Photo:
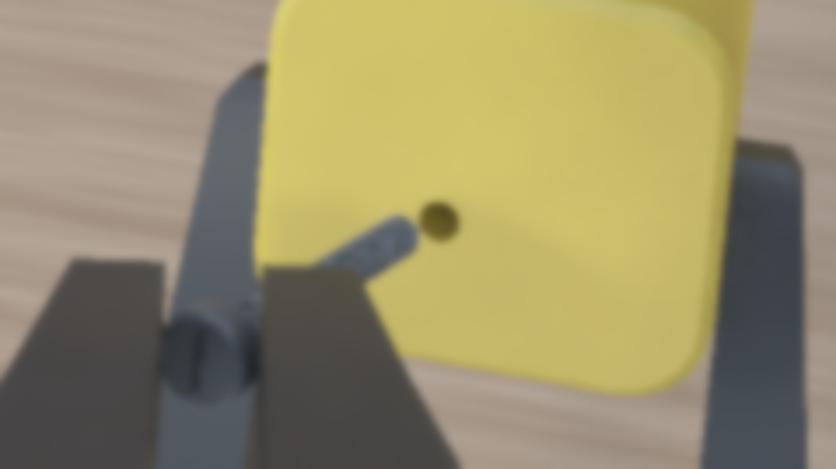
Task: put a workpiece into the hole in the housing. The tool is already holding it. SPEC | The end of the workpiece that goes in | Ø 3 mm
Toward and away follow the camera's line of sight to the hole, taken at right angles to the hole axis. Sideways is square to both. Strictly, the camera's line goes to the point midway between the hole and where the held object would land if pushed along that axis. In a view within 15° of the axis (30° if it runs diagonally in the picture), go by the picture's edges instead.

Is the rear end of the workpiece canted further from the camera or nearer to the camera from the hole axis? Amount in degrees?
0°

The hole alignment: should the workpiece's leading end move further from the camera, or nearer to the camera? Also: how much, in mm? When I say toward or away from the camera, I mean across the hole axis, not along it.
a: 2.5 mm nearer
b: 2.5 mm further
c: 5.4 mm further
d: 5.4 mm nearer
c

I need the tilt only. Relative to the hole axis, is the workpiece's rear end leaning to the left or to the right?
left

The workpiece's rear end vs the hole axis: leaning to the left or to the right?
left
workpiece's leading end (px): [401, 235]
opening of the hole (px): [439, 221]
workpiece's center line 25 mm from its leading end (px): [217, 349]
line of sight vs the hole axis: 25°
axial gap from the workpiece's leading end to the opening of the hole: 15.9 mm
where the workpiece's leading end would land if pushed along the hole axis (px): [441, 146]
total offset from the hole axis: 5.8 mm
